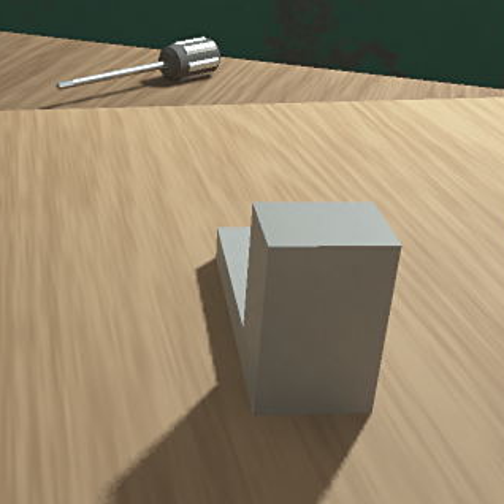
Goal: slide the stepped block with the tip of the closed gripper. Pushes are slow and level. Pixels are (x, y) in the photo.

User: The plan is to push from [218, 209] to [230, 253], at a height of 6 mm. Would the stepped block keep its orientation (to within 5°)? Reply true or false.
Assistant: true
